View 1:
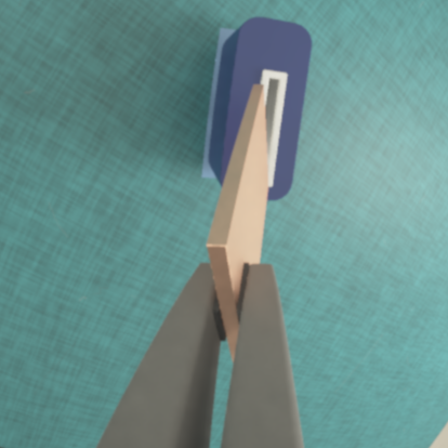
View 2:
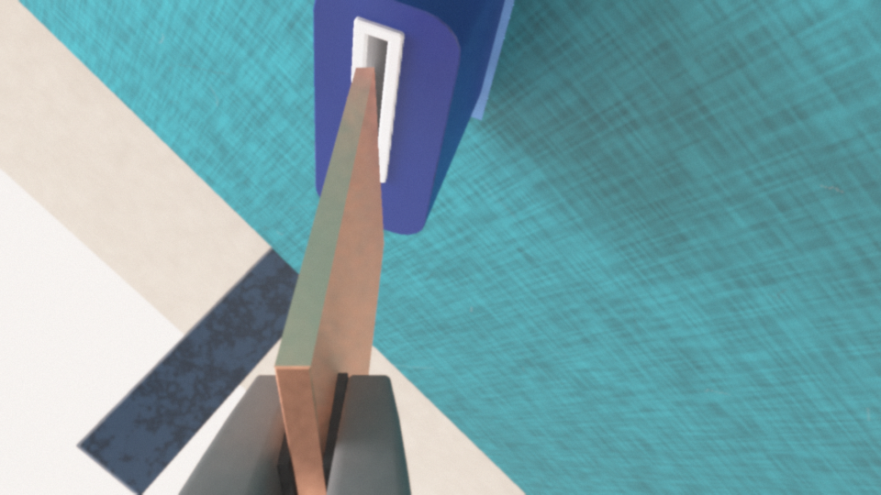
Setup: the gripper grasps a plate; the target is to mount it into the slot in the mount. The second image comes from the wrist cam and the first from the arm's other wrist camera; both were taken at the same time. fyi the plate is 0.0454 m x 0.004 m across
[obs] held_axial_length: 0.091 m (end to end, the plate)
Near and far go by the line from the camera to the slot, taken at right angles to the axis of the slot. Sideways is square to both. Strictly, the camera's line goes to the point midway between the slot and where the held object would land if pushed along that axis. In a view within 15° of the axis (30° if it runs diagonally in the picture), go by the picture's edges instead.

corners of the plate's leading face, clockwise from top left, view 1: (253, 84), (263, 84), (268, 183), (259, 183)
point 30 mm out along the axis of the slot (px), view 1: (286, 136)
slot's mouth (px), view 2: (371, 112)
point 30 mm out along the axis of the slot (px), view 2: (322, 202)
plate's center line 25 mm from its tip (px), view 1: (255, 168)

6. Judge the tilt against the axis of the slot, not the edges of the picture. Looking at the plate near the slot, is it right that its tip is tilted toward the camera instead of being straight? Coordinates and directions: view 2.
No

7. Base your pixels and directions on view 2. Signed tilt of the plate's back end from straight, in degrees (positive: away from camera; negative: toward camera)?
-26°
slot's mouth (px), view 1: (267, 129)
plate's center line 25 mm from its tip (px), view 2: (361, 220)
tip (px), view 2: (371, 162)
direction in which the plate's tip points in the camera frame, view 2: [0.00, -0.57, 0.82]
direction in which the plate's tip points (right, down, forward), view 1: [0.00, -0.57, 0.82]

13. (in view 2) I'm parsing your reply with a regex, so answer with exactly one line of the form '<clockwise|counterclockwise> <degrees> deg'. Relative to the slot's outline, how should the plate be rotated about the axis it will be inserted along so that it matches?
clockwise 12 deg

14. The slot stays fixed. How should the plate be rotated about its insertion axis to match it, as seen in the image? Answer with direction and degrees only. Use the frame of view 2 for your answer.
clockwise 12 degrees
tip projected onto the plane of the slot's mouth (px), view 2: (395, 113)
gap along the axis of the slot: 1.66 cm

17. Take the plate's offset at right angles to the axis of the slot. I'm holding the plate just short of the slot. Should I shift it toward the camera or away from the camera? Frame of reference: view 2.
I should shift it away from the camera.

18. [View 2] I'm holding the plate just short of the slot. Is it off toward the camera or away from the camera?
It's off toward the camera.
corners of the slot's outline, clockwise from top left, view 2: (367, 36), (387, 43), (374, 173), (358, 167)
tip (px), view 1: (261, 136)

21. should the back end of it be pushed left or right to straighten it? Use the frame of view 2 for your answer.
left
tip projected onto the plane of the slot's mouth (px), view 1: (253, 133)
